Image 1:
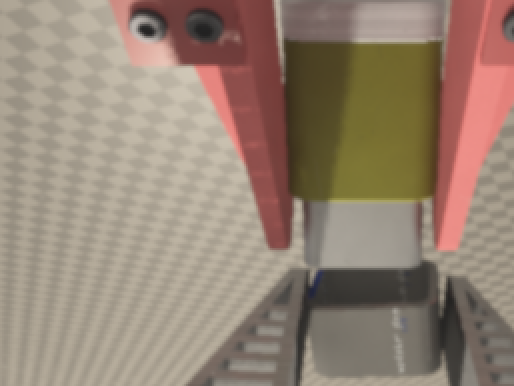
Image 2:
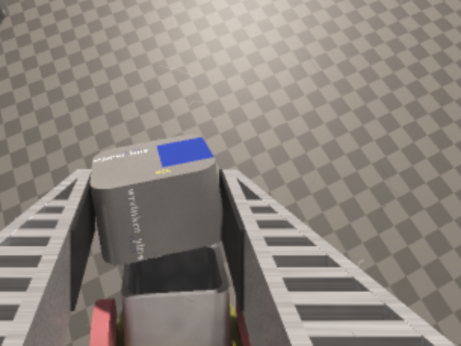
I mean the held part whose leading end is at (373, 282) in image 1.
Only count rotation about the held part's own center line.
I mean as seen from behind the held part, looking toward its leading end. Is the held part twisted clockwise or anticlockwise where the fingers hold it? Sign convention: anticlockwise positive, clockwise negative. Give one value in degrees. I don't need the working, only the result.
5.8
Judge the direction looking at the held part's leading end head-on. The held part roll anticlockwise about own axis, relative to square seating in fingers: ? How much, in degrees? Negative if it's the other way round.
-5.8
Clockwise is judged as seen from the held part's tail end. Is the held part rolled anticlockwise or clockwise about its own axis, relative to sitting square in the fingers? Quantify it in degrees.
5.8° anticlockwise
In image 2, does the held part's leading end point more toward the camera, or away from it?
Away
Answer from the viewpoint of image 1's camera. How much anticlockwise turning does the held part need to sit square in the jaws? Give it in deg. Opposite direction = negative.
5.8
